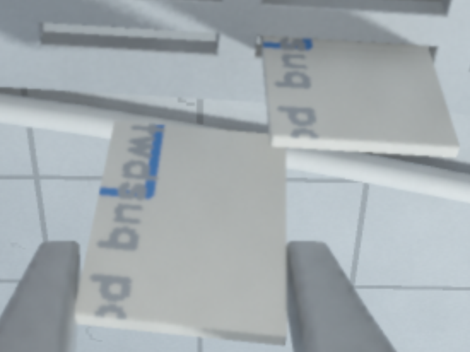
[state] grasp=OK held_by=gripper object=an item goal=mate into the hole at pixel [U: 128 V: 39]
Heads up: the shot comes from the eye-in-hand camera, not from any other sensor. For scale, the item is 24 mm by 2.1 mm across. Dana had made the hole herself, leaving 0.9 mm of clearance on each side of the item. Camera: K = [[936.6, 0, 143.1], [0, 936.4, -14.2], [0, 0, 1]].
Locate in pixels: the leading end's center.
(199, 132)
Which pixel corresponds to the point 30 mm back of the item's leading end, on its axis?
(180, 314)
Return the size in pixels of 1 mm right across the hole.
6.9
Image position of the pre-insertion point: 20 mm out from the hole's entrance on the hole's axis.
(119, 136)
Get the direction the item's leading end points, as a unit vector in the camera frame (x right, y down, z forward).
[0.12, -0.57, 0.81]
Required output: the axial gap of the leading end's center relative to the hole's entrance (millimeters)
10.8 mm
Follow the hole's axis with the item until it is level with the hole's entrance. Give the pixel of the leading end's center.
(199, 82)
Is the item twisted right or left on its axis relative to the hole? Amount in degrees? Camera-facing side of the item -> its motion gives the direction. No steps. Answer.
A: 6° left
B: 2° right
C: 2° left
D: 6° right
C
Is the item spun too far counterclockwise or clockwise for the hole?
Counterclockwise
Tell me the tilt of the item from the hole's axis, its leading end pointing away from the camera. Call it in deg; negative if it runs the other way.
0
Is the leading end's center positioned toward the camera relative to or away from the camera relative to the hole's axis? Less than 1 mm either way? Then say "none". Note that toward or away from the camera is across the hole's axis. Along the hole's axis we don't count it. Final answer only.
Away
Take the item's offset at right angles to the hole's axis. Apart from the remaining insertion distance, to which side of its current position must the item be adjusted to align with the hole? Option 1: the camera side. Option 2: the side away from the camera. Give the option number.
1
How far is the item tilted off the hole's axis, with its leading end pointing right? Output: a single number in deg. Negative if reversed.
4
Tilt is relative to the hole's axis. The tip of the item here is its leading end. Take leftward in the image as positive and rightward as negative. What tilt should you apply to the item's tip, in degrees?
4°
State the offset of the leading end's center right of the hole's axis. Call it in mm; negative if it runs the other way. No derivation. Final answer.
10.7
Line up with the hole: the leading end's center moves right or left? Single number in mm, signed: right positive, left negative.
-10.7
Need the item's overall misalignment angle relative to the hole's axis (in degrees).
4°
